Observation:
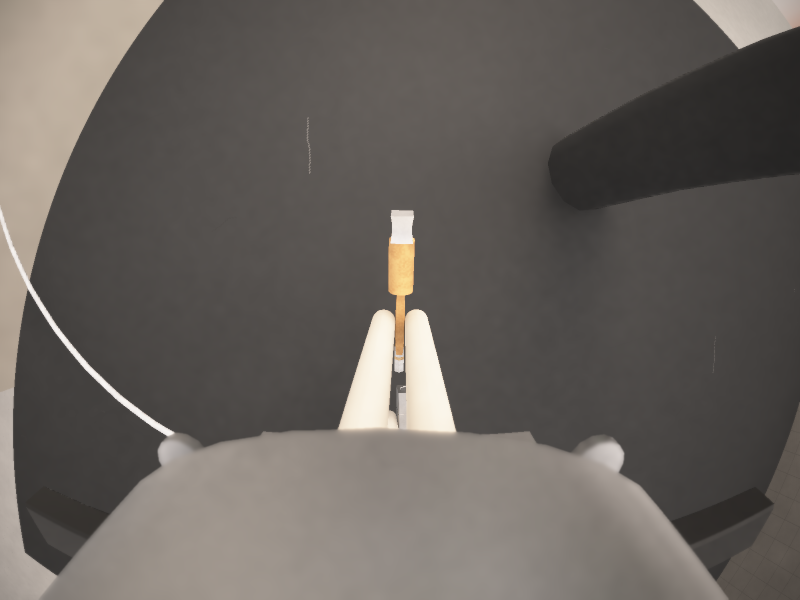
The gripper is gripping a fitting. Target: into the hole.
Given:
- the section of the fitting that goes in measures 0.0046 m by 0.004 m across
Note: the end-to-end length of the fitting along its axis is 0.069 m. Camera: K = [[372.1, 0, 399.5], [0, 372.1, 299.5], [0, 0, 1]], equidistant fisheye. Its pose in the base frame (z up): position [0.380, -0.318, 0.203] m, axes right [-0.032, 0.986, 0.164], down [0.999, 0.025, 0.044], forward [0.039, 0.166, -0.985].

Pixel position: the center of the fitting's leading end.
[398, 369]

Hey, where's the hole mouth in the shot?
[405, 388]

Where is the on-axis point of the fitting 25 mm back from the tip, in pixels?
[400, 319]

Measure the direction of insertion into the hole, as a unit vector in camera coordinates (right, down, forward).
[0.01, 0.98, 0.20]

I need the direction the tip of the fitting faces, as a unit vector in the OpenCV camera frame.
[-0.02, 0.91, 0.42]

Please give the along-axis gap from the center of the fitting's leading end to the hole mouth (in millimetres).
10

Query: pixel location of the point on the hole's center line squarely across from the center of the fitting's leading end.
[405, 368]

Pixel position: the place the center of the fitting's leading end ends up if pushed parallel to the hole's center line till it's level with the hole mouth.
[399, 390]

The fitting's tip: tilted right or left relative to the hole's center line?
left

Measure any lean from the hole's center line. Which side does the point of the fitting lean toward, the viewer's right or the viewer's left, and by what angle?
The viewer's left, 2°

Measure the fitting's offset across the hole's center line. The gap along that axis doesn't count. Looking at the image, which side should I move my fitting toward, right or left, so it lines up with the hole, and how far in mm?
Right, 3 mm

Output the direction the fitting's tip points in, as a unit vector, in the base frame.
[0.92, 0.07, -0.38]

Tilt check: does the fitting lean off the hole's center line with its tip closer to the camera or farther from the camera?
farther

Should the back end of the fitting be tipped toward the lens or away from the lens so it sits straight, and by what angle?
Away from the lens, 13°

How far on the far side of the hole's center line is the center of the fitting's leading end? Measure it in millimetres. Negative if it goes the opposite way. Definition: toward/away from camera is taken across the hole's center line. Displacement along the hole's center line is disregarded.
-2

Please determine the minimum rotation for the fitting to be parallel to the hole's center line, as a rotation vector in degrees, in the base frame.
[1, -13, -1]

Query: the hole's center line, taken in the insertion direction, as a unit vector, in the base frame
[0.99, 0.06, -0.16]

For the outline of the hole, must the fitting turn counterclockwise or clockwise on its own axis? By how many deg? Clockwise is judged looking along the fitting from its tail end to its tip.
Hard to tell from this view: somewhere between 3° clockwise and 42° counterclockwise. I'd look again from closer, or from another side.
